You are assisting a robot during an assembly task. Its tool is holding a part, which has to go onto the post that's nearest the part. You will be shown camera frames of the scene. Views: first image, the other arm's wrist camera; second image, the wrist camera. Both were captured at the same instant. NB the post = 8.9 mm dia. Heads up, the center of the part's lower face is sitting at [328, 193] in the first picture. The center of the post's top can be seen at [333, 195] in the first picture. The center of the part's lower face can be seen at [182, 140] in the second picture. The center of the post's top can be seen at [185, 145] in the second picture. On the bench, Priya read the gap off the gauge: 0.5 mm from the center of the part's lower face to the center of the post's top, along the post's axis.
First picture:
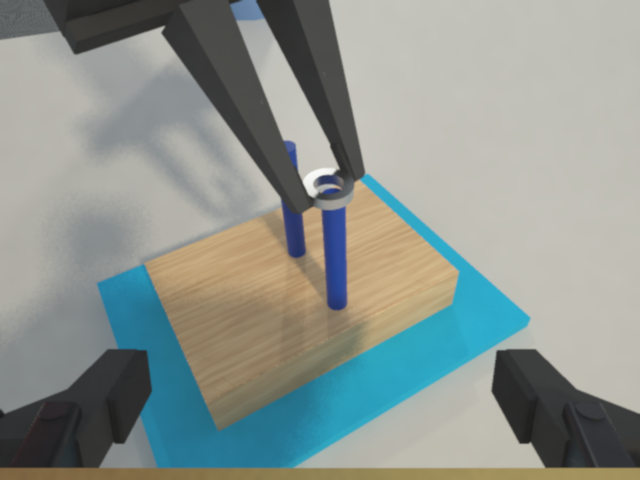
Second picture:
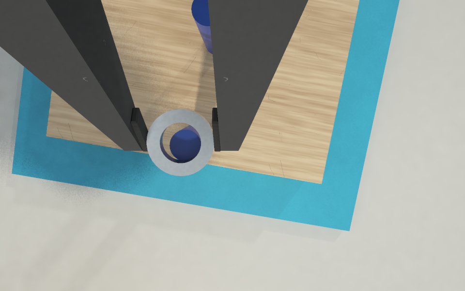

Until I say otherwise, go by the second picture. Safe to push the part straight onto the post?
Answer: No. Shift the part 0.9 mm right and 1.4 mm down in the image. Then guide it straight on.
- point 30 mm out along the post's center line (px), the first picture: [330, 120]
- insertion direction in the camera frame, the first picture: [0.05, 0.72, 0.70]
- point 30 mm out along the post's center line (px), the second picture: [168, 162]
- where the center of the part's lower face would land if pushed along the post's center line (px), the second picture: [182, 140]
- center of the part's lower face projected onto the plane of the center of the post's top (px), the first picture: [328, 195]
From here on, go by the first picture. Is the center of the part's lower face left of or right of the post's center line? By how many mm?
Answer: 1.5 mm left
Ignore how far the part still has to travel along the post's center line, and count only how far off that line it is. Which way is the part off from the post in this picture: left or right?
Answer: left
